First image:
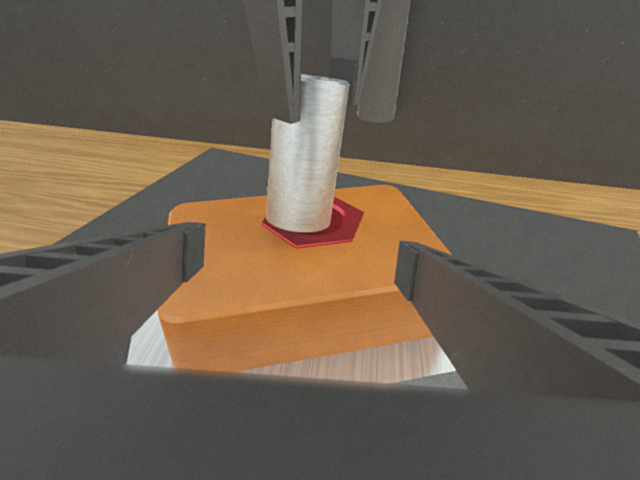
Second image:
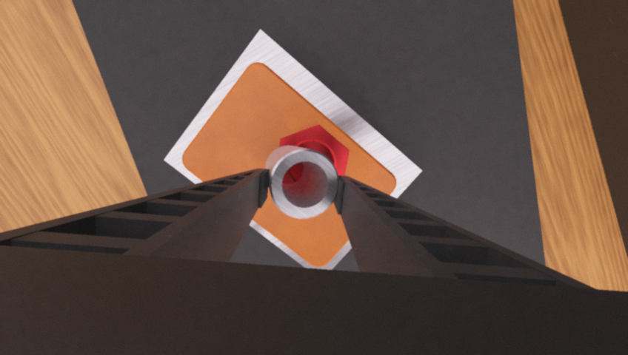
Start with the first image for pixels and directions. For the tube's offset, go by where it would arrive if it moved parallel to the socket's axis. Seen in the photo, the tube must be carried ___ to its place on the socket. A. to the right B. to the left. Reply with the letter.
A
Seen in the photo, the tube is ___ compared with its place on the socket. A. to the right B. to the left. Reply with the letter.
B
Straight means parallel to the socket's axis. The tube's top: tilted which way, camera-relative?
Away from the camera.
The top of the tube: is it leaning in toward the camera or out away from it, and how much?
Out away from the camera, 10 degrees
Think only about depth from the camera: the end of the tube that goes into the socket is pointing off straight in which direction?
Toward the camera
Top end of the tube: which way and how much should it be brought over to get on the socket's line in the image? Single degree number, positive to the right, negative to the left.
-6°
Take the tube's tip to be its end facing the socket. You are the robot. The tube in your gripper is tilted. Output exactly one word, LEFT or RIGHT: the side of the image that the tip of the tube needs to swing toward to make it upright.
RIGHT
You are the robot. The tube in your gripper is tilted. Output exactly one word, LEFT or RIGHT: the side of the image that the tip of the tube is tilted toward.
LEFT
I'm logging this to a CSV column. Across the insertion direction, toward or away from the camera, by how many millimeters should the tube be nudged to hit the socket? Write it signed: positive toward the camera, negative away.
-14.4
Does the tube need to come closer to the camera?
No.
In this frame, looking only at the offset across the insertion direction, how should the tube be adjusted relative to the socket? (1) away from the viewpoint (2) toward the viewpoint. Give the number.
1
